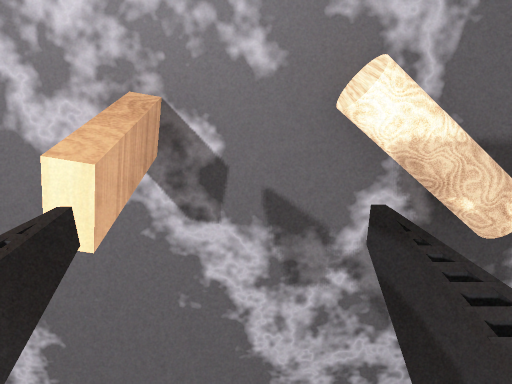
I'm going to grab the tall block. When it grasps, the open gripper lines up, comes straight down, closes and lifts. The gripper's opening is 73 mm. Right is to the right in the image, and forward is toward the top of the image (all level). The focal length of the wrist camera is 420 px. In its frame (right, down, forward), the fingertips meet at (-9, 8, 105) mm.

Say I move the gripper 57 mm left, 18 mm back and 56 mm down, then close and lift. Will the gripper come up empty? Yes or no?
No
